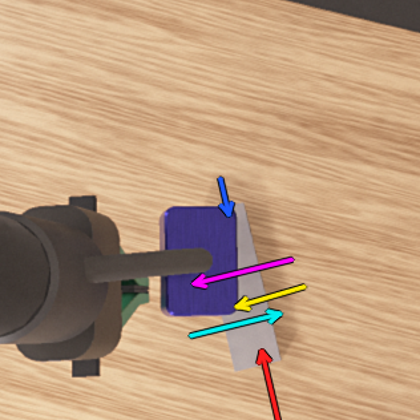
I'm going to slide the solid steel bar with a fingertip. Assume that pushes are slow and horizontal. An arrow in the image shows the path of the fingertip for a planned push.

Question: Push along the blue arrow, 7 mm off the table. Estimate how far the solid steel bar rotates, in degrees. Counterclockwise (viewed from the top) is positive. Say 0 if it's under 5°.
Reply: 0
